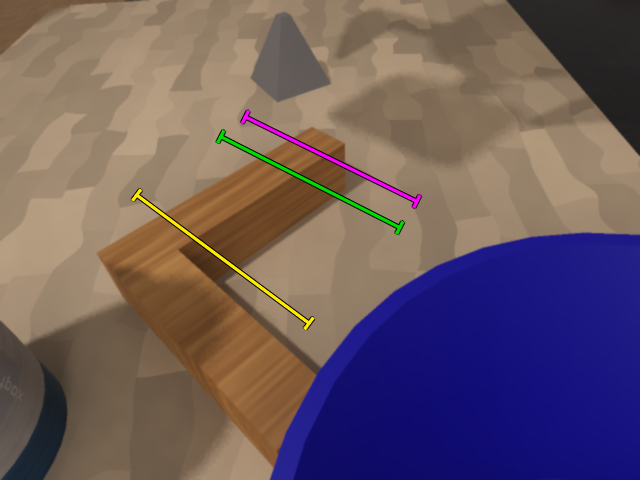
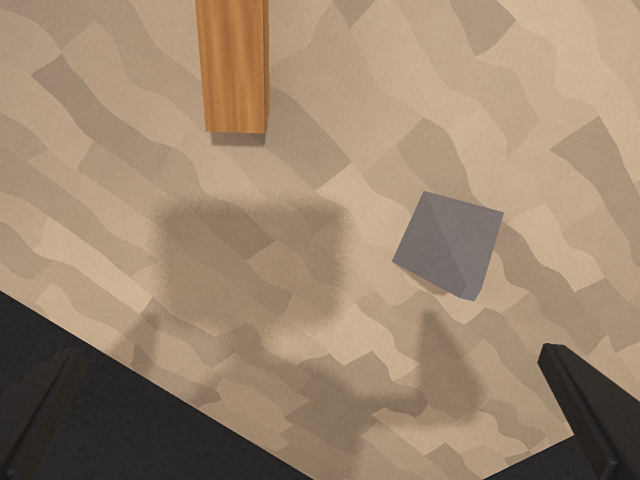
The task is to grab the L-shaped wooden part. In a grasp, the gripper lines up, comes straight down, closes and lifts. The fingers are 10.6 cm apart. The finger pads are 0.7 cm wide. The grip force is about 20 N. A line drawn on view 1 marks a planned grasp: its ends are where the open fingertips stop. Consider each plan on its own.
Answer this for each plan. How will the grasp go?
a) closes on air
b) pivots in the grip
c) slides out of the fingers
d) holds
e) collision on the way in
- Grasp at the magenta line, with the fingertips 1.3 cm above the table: d
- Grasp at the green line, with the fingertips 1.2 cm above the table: d
